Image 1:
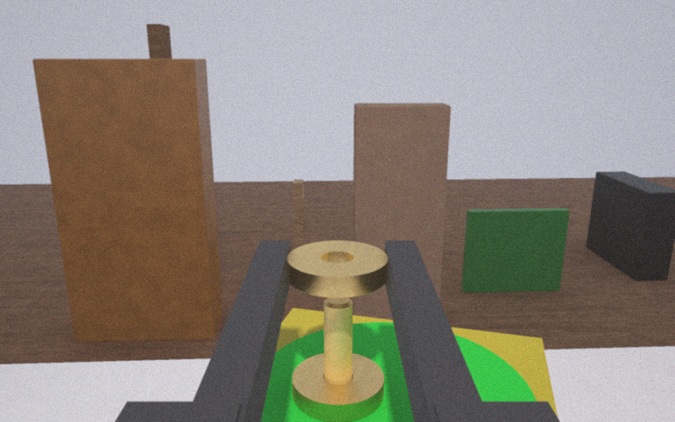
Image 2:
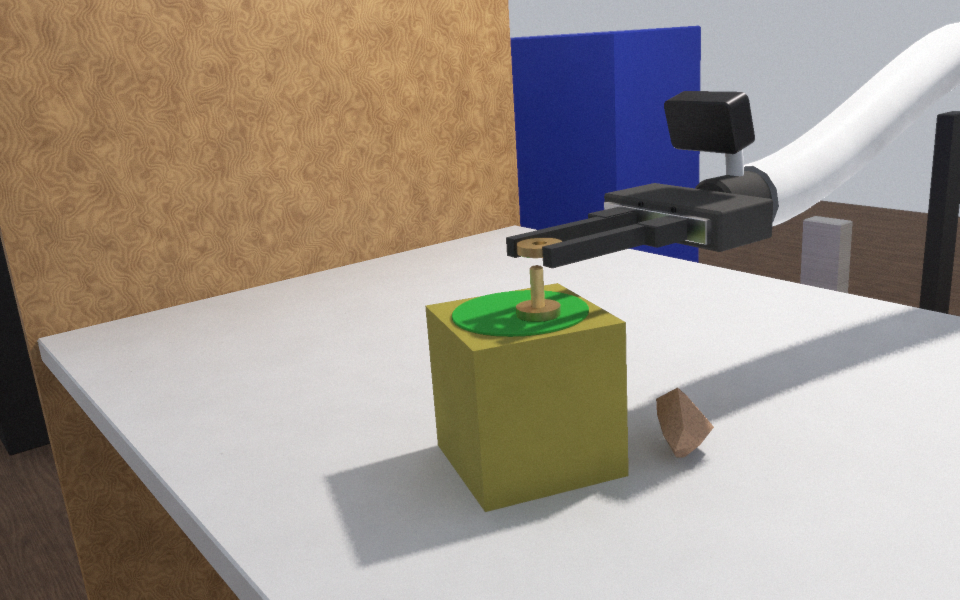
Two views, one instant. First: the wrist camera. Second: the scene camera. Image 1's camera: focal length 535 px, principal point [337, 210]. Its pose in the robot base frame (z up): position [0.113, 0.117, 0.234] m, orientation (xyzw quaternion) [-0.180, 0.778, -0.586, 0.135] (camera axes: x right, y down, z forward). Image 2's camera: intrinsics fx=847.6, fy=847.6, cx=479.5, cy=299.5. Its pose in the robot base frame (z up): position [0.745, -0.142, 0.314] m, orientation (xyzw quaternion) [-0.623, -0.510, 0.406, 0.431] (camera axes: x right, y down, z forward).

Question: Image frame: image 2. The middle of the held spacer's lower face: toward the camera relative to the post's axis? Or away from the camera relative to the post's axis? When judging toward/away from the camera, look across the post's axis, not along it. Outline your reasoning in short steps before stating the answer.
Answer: Image 2: leading end at [539, 252], post at [536, 266]
Image 1: leading end at [337, 276], post at [338, 299]
Let g be the gap along the axis, d the offset away from image 2's camera, and s the offset to the right in image 2
s ≈ 3.0 mm
In image 2 it looks 9.7 mm out along the axis: 0.96 g + 0.26 d = 9.7
In image 1 it looks -0.2 mm across the axis (right is positive): 0.79 d - 0.61 s = -0.2
Solving: g = 9.5 mm, d = 2.1 mm
Answer: Away
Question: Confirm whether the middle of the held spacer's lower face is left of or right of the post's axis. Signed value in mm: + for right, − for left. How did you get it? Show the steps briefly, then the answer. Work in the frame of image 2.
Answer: Leading end at [539, 252], post at [536, 266]
Gap along the axis ≈ 9.5 mm
Pushed straight on, it lands at [540, 265]
Its miss has a component of 4.3 px right
Scale that way ≈ 1.43 px/mm
Offset = 4.3 / 1.43 = 3.0 mm
Answer: 3.0
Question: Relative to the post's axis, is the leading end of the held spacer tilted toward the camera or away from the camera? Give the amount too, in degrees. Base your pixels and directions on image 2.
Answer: 0 deg
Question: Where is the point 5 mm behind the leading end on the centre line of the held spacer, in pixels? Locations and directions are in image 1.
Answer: [337, 262]
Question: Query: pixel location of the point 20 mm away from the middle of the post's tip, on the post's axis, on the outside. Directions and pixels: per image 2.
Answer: [534, 238]
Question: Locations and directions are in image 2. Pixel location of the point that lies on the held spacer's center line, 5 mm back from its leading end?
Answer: [539, 245]
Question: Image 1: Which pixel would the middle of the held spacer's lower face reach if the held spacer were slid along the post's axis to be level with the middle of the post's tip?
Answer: [337, 304]
